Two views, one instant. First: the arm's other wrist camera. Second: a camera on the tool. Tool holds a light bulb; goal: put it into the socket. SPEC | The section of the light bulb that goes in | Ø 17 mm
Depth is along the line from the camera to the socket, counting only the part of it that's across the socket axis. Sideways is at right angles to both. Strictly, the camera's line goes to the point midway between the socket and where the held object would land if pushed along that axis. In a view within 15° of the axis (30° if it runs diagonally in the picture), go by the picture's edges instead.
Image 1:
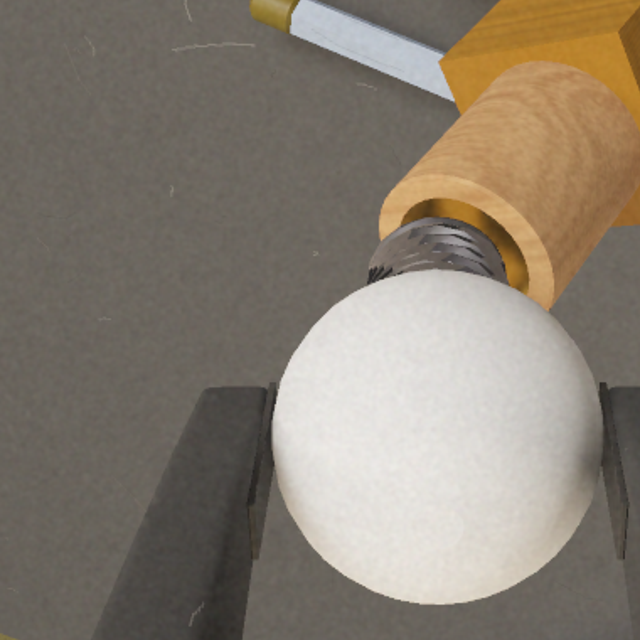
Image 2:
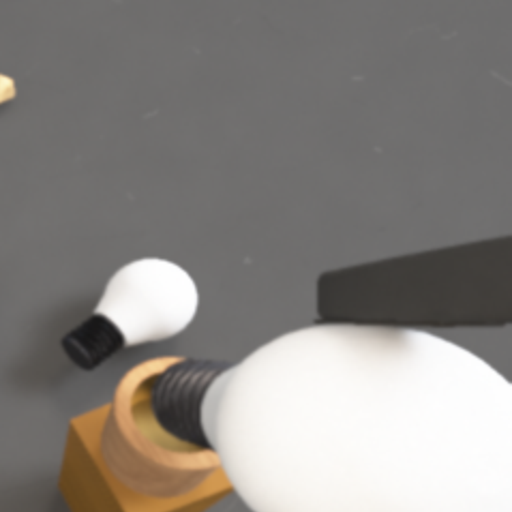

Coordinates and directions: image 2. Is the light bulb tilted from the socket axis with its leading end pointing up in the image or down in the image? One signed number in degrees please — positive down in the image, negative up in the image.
-30
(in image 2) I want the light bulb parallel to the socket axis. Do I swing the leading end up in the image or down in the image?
Down
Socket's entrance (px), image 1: x=462, y=260
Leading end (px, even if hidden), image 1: x=437, y=278
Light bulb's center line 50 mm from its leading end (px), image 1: x=437, y=513
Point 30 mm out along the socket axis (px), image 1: x=332, y=418
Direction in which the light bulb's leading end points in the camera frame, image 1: [0.00, -0.40, 0.91]
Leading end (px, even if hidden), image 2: x=190, y=399
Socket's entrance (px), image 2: x=178, y=410
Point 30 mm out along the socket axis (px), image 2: x=219, y=349
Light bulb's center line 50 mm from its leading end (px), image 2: x=465, y=467
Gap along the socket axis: 6 mm
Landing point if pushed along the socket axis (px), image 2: x=184, y=408
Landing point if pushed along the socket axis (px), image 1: x=459, y=252
